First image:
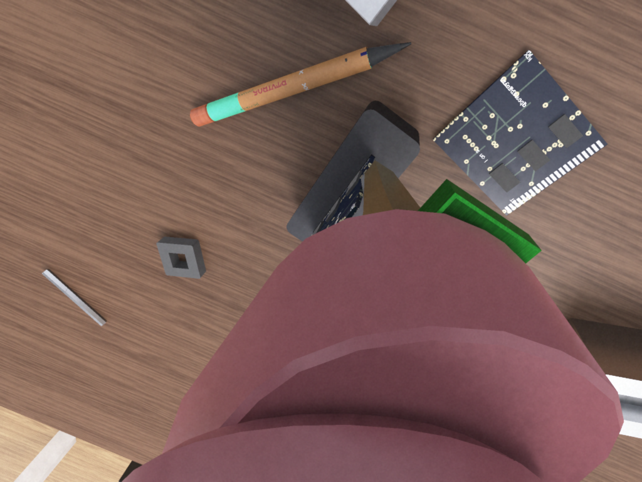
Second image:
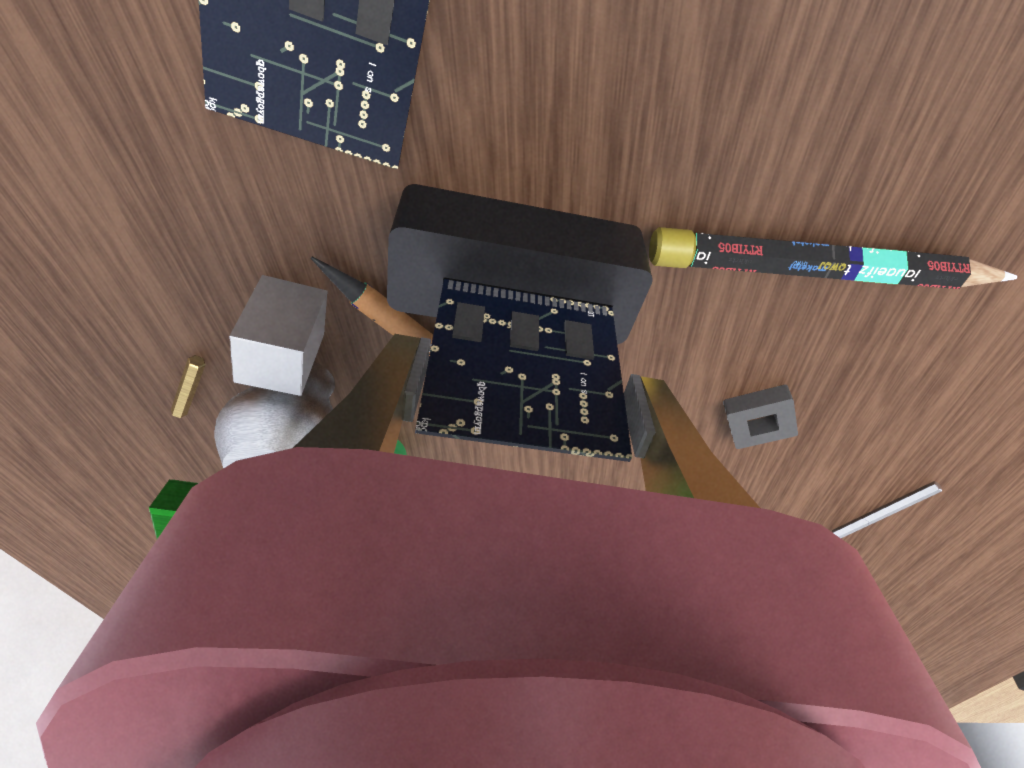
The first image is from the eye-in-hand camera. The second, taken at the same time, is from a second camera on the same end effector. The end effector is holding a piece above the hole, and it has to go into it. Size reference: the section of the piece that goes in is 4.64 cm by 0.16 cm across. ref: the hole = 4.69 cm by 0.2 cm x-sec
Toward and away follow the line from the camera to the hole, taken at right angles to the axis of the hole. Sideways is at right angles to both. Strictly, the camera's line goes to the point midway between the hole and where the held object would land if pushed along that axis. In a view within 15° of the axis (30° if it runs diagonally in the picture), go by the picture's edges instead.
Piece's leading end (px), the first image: [341, 197]
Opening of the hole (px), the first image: [341, 197]
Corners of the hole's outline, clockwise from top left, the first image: [371, 154], [375, 157], [316, 234], [312, 232]
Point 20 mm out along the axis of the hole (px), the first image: [333, 217]
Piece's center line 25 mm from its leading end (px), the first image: [330, 222]
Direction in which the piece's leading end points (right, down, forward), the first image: [0.19, -0.49, 0.85]
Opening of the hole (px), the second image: [529, 294]
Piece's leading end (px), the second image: [529, 295]
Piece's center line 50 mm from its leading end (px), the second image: [526, 442]
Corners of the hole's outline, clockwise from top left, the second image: [443, 277], [613, 305], [611, 311], [442, 283]
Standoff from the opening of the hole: 0.3 mm
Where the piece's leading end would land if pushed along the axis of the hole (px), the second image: [529, 294]
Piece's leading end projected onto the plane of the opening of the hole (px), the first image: [341, 197]
